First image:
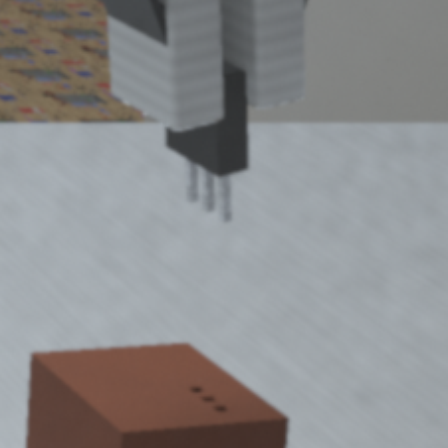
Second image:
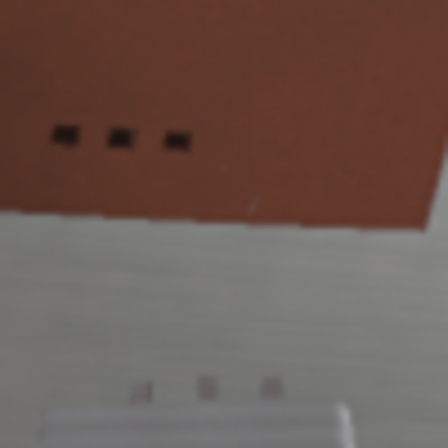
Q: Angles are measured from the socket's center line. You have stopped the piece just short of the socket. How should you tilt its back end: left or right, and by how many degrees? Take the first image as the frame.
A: Right, 6°
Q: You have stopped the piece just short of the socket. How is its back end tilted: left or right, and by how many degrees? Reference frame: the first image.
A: Left, 6°
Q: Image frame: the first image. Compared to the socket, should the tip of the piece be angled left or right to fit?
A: Left.
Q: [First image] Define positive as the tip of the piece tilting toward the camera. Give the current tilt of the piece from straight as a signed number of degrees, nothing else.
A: -10
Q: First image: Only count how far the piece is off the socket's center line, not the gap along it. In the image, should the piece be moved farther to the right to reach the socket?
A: Yes
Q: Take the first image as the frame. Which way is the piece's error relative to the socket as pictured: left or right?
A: Left
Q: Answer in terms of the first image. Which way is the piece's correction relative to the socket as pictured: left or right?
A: Right
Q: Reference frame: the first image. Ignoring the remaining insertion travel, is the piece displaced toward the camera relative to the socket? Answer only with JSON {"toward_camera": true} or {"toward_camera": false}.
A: {"toward_camera": false}
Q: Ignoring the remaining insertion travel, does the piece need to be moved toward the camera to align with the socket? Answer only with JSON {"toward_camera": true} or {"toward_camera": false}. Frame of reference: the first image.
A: {"toward_camera": true}
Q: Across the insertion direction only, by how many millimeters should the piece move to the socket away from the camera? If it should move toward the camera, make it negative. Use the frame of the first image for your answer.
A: -3.4 mm
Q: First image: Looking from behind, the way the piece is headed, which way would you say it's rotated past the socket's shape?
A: Counterclockwise.
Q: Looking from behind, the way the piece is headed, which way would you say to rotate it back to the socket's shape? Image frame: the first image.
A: Clockwise.
